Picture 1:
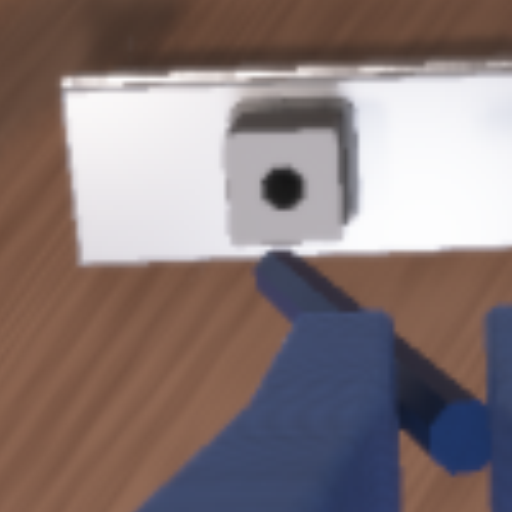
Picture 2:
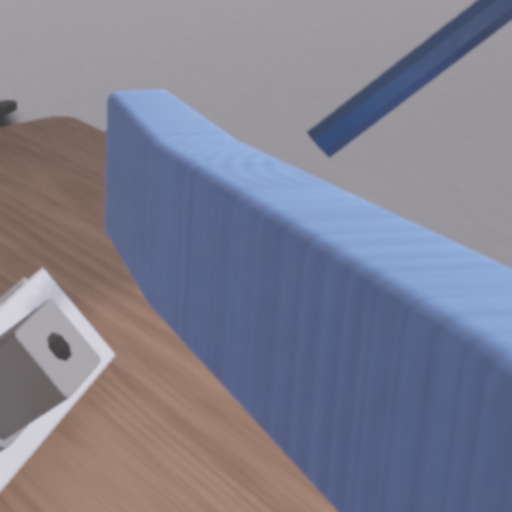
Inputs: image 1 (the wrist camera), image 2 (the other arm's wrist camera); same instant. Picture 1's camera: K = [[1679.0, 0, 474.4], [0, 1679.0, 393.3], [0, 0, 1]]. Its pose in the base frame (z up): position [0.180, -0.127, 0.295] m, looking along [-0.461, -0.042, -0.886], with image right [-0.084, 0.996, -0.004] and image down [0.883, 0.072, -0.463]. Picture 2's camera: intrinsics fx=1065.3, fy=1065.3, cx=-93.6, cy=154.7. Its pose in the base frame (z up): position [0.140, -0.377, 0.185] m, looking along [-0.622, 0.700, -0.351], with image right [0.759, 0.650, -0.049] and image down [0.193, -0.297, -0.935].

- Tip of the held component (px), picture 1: (280, 274)
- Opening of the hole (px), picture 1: (283, 188)
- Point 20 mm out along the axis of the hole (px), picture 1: (274, 208)
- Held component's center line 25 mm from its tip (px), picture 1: (327, 316)
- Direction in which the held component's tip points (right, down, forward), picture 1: [-0.33, -0.26, 0.91]
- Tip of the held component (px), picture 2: (317, 144)
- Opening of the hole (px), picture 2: (59, 346)
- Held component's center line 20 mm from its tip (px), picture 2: (399, 82)
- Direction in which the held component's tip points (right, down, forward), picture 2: [-0.69, 0.63, 0.36]
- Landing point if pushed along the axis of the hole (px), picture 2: (63, 326)
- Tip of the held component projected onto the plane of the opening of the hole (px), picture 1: (317, 172)

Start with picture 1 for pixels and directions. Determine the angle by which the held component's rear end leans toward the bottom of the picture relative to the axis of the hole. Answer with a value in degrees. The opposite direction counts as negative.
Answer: -1

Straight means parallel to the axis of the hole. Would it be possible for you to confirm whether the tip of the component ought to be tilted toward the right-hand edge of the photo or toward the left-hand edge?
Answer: It ought to be tilted toward the right-hand edge.

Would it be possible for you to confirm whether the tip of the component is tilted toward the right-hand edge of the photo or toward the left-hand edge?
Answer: It is tilted toward the left-hand edge.

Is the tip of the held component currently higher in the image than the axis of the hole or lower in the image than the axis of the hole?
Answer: Higher

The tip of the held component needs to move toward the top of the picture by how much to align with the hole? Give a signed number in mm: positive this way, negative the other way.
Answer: -3

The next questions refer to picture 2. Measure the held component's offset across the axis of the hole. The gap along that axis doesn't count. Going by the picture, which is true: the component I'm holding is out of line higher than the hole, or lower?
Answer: higher

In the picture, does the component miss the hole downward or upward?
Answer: It misses upward in the picture.
